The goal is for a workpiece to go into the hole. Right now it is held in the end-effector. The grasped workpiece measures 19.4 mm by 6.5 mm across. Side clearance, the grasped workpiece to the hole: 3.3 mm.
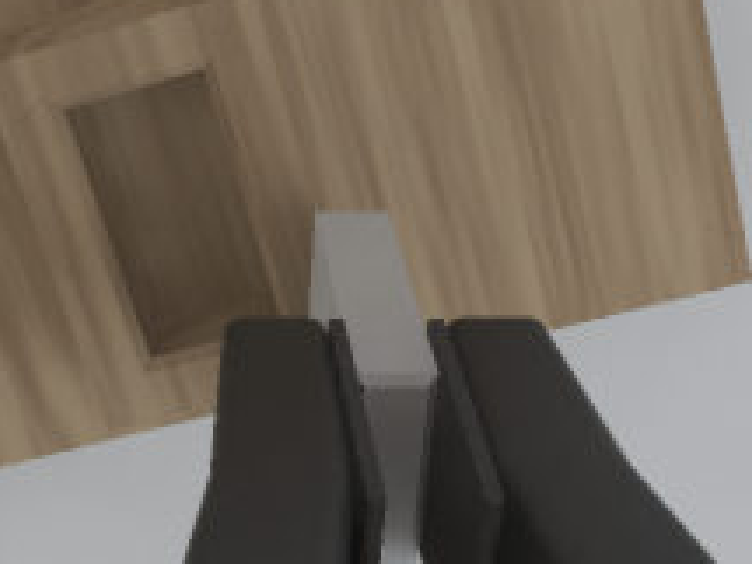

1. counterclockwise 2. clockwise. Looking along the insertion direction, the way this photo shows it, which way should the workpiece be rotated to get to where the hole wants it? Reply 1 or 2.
1

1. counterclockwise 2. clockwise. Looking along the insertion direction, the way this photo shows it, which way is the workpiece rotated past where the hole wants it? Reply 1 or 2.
2

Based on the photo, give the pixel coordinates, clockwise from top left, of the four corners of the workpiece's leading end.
(322, 216), (377, 216), (362, 385), (310, 385)

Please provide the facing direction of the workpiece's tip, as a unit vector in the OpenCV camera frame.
[0.00, -0.52, 0.85]

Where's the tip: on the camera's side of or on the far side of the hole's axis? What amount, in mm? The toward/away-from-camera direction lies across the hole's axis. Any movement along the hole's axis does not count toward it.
7.4 mm to the far side

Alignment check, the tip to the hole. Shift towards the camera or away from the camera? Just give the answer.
towards

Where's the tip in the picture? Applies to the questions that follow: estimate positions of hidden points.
(343, 303)

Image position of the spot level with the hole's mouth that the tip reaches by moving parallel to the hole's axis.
(342, 298)

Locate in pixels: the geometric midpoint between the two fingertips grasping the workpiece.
(376, 415)

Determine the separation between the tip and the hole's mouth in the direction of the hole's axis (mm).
1.0

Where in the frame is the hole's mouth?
(175, 223)

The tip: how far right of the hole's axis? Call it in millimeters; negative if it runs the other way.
15.6

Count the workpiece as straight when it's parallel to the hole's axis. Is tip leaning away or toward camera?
toward

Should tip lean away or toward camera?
away

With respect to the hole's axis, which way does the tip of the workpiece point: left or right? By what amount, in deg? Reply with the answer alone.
5° left

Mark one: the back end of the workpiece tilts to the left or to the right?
right

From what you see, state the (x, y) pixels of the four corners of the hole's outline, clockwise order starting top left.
(63, 112), (203, 71), (282, 328), (149, 362)

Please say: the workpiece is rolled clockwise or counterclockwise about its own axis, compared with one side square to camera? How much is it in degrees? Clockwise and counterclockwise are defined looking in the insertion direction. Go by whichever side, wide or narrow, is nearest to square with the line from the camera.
16° clockwise
